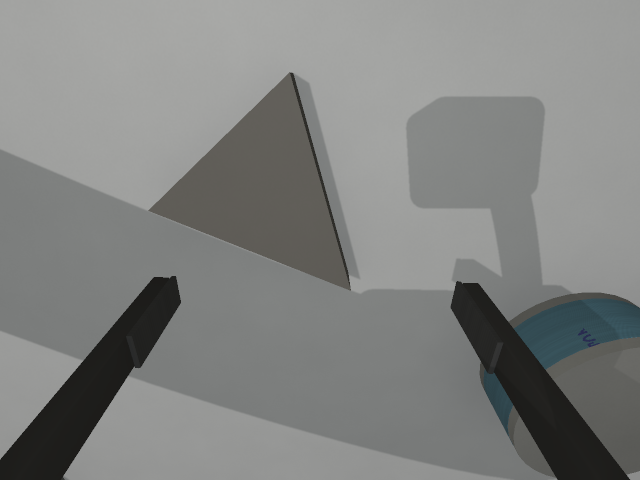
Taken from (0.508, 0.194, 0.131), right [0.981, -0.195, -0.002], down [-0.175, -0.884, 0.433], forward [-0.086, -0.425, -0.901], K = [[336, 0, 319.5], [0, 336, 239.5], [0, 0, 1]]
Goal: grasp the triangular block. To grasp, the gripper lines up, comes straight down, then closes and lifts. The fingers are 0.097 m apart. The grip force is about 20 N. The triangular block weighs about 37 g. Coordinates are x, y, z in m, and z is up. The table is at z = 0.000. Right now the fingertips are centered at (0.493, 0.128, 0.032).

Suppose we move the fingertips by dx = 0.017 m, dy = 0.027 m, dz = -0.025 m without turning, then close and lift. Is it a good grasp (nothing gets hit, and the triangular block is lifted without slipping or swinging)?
No.

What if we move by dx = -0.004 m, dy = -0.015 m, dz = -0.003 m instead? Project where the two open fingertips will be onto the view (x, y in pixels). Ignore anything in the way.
(187, 319) and (441, 323)

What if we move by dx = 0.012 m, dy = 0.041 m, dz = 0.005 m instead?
(158, 174) and (496, 181)

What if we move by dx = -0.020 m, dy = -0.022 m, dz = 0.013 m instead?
(134, 369) and (408, 373)

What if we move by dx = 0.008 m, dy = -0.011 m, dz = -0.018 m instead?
(223, 284) and (457, 288)

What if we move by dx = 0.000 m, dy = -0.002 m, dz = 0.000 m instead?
(180, 293) and (453, 298)
